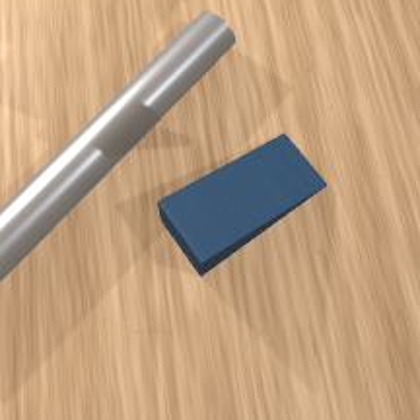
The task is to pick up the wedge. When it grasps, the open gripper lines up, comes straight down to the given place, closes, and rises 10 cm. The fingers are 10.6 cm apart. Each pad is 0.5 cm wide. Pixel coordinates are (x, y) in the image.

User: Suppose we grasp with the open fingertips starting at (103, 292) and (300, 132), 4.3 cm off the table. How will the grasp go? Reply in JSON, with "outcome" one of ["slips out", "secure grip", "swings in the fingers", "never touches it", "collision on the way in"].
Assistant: {"outcome": "never touches it"}
